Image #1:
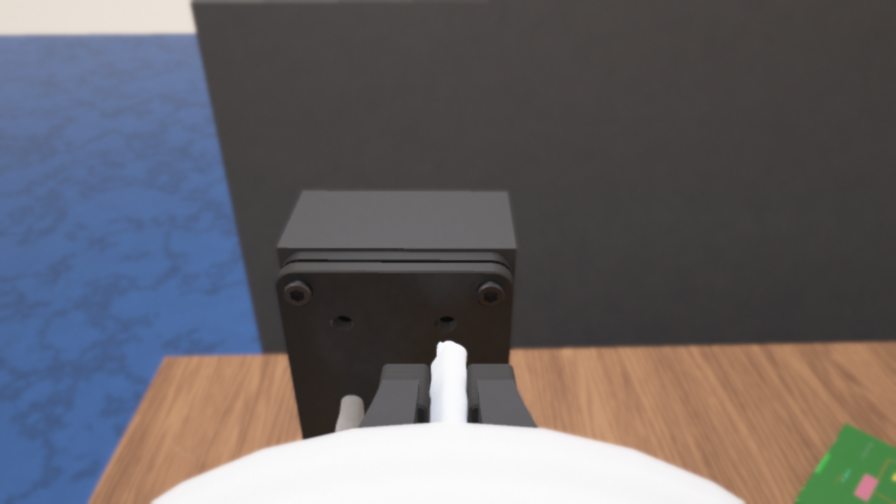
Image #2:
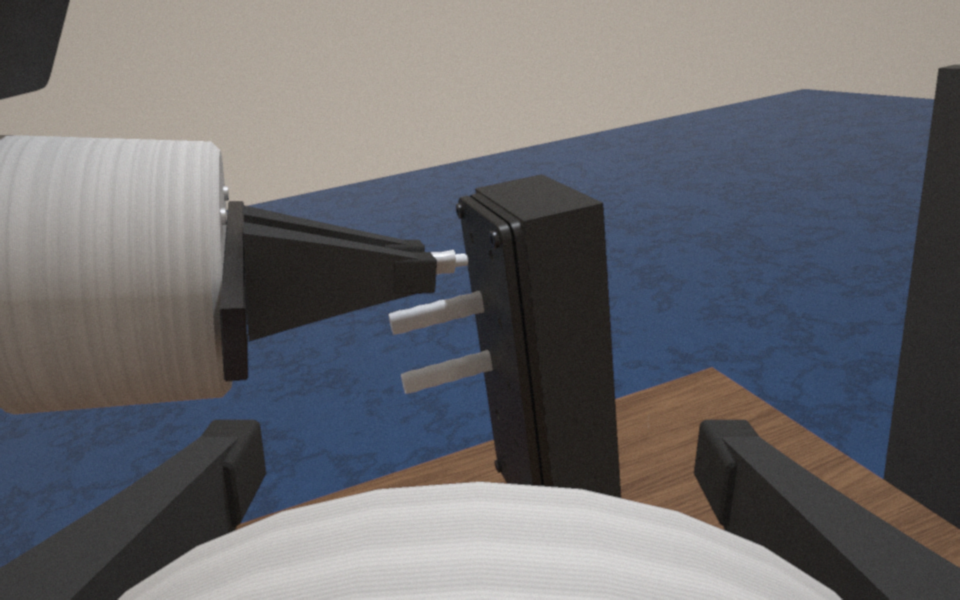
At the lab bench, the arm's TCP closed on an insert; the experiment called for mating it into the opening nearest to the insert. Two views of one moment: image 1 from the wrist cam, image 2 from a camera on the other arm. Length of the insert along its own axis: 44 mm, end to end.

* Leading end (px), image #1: (448, 348)
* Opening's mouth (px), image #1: (446, 323)
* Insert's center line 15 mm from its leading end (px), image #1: (448, 390)
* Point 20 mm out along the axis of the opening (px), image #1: (445, 383)
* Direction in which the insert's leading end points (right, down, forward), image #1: [0.01, -0.42, 0.91]
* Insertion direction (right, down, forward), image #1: [0.01, -0.53, 0.85]
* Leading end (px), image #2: (466, 260)
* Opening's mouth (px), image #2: (491, 255)
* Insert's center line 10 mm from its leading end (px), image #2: (440, 263)
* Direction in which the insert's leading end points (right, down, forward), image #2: [0.95, -0.13, 0.28]
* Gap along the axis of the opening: 9.9 mm
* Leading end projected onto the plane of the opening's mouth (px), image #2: (491, 254)
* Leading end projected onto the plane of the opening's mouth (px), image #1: (449, 321)
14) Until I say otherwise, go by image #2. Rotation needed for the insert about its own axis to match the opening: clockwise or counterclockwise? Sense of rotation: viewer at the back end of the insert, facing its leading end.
Counterclockwise
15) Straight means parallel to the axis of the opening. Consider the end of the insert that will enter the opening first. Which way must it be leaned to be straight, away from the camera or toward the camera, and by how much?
Toward the camera, 2°
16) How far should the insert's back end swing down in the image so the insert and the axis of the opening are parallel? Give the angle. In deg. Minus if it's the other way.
6
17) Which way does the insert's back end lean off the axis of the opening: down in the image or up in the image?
Up
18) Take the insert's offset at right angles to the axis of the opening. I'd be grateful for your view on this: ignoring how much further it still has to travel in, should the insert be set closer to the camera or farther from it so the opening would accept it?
farther
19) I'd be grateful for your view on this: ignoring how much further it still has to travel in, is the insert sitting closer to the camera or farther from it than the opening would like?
closer
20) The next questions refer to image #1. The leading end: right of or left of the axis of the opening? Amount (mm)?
Right, 0.6 mm
